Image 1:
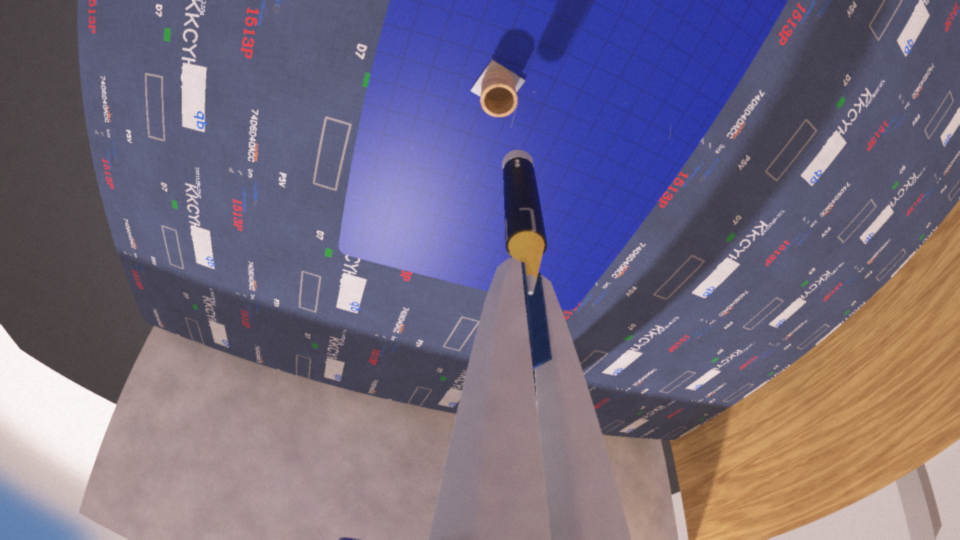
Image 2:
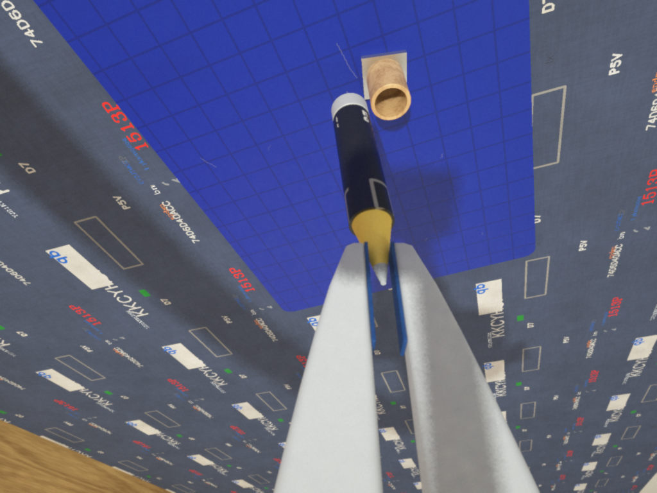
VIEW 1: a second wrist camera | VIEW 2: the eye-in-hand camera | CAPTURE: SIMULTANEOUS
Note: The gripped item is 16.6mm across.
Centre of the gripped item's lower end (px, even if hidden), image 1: (517, 162)
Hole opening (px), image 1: (499, 100)
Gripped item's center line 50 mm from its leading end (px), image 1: (523, 213)
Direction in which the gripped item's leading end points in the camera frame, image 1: [0.03, -0.67, 0.75]
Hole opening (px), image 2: (390, 102)
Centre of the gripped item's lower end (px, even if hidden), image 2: (349, 108)
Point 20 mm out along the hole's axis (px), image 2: (396, 124)
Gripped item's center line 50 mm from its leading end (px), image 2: (363, 180)
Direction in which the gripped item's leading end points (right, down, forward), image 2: [-0.08, -0.76, 0.64]
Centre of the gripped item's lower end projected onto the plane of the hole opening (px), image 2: (345, 79)
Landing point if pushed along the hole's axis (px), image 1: (514, 140)
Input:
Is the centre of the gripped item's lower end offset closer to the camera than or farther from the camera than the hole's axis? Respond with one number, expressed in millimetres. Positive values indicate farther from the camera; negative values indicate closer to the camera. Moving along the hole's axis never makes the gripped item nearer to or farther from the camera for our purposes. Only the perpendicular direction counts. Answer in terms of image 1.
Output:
+27
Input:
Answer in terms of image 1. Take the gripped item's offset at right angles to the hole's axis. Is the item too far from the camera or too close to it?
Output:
Too far from the camera, by 27 mm.
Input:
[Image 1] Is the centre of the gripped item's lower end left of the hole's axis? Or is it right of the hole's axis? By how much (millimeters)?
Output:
Right, 6 mm
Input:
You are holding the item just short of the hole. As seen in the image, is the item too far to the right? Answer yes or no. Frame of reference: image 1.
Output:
Yes
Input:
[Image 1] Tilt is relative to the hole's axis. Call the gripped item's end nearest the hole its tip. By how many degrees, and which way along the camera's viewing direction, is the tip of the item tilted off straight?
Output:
3° away from the camera
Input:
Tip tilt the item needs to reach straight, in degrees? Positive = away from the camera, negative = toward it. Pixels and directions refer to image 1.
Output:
-3°
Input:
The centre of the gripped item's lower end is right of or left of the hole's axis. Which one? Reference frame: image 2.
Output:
Left
